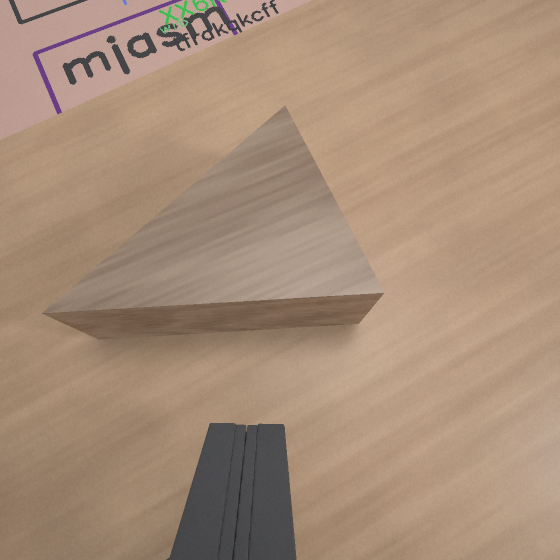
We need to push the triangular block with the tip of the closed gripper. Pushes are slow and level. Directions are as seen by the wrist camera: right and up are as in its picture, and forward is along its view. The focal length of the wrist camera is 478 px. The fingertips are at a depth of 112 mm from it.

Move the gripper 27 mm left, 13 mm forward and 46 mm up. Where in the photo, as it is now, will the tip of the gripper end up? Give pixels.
(146, 248)

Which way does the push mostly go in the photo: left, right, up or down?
up

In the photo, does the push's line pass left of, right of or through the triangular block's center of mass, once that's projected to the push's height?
Left of it

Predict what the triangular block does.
It slides, and turns clockwise by about 30° (seen from above).
